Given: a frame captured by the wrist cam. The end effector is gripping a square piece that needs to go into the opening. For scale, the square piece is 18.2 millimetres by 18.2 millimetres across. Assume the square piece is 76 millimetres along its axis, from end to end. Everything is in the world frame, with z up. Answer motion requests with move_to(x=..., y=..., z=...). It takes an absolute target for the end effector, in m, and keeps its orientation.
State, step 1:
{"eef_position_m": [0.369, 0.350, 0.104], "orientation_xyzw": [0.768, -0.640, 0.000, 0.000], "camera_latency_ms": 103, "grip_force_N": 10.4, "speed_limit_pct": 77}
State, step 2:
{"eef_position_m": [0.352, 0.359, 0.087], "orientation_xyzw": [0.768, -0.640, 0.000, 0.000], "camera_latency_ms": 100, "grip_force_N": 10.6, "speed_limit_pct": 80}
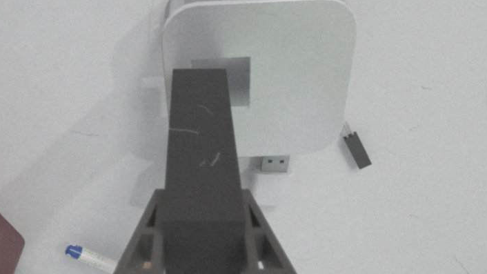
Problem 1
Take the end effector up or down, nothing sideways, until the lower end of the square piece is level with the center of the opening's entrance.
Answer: move_to(x=0.352, y=0.359, z=0.084)
